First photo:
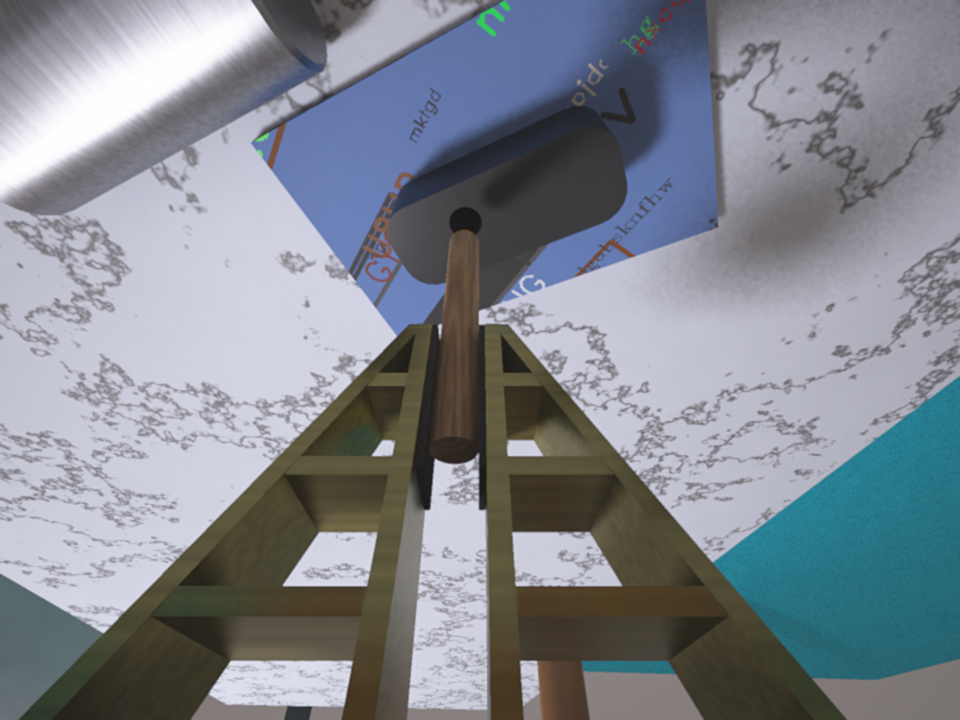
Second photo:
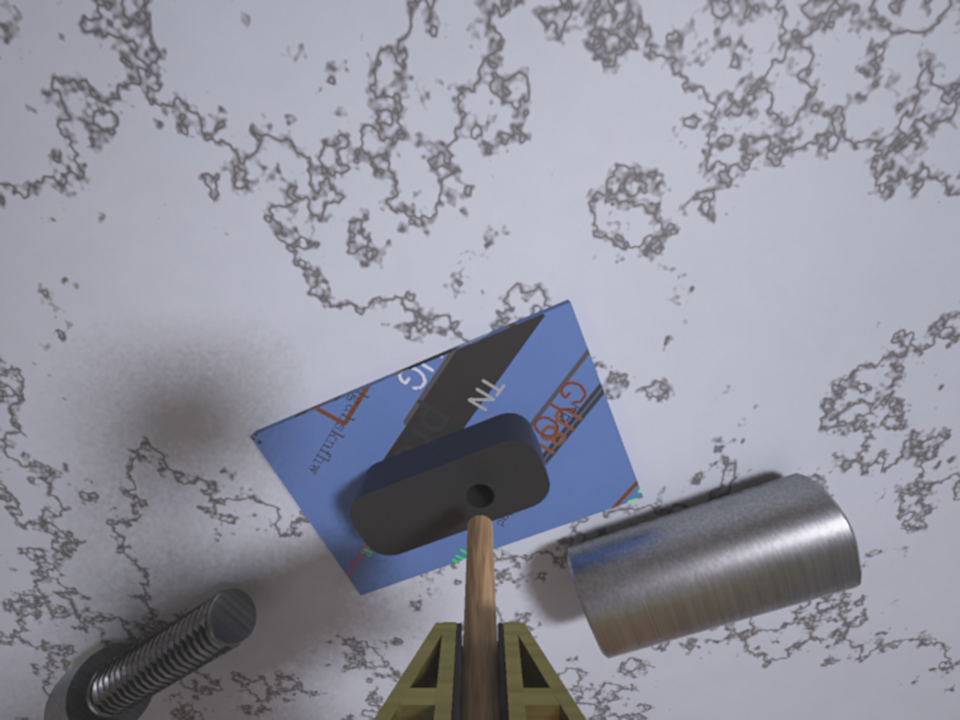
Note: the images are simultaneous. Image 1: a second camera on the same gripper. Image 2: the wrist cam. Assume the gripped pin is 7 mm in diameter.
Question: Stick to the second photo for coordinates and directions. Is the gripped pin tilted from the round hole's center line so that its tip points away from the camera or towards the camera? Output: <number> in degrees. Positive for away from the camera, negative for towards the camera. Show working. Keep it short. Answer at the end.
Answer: If it were straight, the gripped pin would be seen about 40° from end-on
It's seen about 40° from end-on
Its back end leans 40 - 40 = 0°
So: 0
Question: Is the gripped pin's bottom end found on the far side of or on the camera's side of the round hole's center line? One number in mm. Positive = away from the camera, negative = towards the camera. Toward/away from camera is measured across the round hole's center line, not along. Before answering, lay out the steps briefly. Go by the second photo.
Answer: The second photo: tip at (480, 525), round hole at (480, 496)
The first photo: tip at (464, 243), round hole at (465, 222)
Let g be the gap along the axis, d the offset away from the second photo's camera, and s the offset to the right in the second photo
s ≈ 0.0 mm
In the second photo it looks 7.8 mm out along the axis: 0.6 g + 0.8 d = 7.8
In the first photo it looks 4.7 mm out along the axis: 0.45 g - 0.89 d + 0.06 s = 4.7
Solving: g = 12.0 mm, d = 0.8 mm
So: +0.8
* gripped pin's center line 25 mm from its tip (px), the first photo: (461, 307)
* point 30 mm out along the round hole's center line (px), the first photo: (462, 289)
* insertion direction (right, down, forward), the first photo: [0.00, -0.70, 0.72]
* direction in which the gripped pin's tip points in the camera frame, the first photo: [0.00, -0.70, 0.72]
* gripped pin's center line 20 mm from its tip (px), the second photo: (480, 585)
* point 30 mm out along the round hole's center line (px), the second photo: (480, 575)
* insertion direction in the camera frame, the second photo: [0.00, -0.33, 0.94]
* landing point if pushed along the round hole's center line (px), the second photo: (480, 498)
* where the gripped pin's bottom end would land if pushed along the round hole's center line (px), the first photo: (465, 220)
